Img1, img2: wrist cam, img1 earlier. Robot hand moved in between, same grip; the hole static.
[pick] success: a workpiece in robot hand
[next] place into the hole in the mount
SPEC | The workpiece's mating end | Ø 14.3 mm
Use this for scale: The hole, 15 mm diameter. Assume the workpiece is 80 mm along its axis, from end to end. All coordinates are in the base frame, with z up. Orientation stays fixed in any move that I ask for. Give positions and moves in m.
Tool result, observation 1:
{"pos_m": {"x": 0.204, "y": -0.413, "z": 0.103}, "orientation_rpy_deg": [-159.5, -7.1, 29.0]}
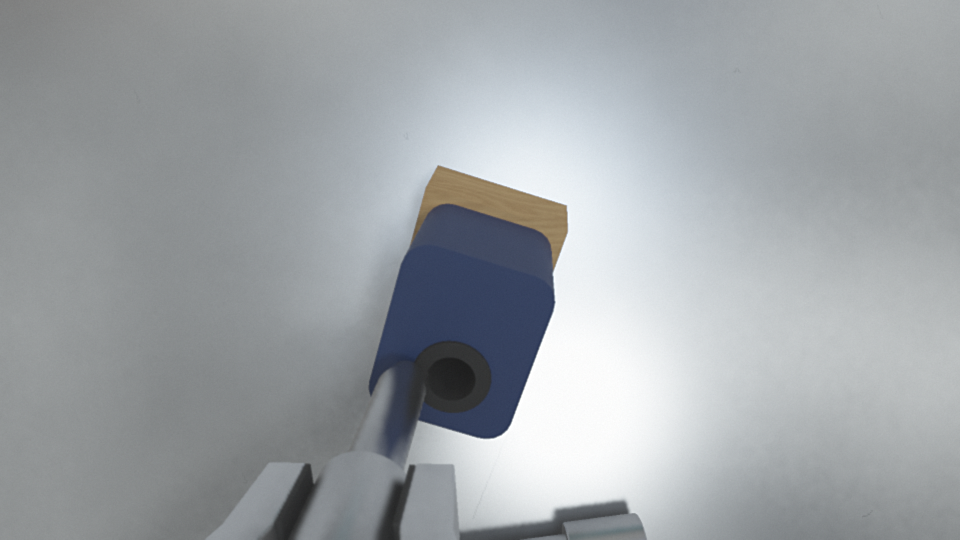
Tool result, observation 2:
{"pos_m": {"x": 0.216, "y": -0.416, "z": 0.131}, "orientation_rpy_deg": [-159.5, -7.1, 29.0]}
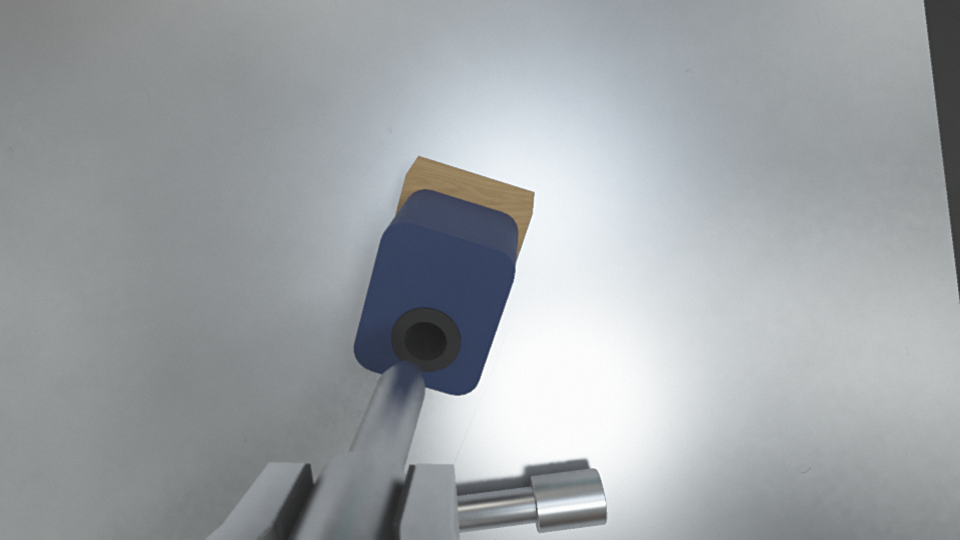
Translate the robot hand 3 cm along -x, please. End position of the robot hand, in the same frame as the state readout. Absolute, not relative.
{"x": 0.186, "y": -0.416, "z": 0.131}
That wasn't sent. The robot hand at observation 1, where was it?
{"x": 0.204, "y": -0.413, "z": 0.103}
